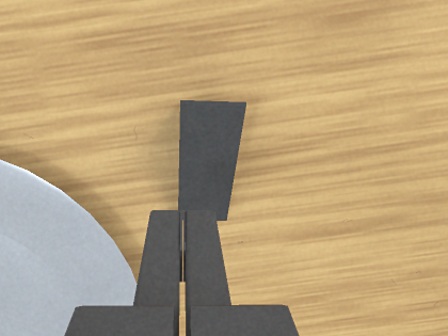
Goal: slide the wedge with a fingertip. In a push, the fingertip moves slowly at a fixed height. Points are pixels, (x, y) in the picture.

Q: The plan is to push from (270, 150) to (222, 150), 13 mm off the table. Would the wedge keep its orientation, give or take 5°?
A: Yes.
